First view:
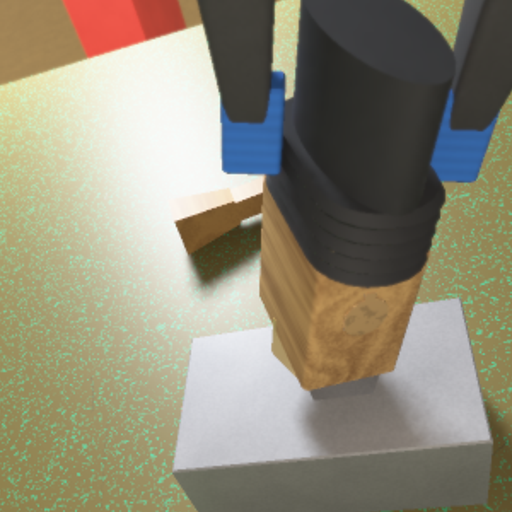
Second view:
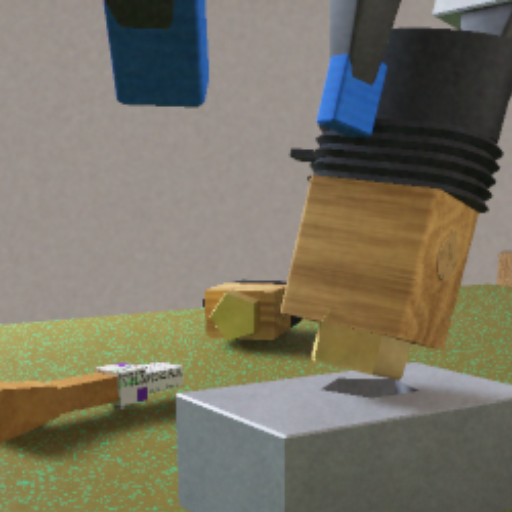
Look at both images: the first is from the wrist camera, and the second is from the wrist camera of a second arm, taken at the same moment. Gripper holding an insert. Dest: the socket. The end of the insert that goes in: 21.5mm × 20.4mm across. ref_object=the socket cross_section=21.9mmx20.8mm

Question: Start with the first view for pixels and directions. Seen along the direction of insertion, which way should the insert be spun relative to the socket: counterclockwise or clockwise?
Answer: It should be spun clockwise.
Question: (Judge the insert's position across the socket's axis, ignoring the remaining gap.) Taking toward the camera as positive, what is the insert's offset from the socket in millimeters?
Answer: -1 mm
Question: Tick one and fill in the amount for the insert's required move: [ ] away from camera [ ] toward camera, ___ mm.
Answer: Toward camera, 1 mm
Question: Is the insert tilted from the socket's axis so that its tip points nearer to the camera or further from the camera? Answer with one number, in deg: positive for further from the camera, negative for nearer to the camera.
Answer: +2
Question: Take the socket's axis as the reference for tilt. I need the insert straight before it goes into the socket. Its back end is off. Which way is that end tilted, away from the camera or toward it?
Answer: Toward the camera.
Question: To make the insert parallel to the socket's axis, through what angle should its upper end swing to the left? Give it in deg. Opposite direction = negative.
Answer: +15
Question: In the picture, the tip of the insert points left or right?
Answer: left
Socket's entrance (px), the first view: (341,366)
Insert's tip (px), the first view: (319,355)
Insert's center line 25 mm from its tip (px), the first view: (332,270)
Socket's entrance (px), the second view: (368,386)
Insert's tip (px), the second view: (352,369)
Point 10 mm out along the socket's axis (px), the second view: (370,342)
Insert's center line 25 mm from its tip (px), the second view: (379,256)
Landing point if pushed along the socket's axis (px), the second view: (351,388)
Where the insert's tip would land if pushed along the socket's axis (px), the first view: (322,367)
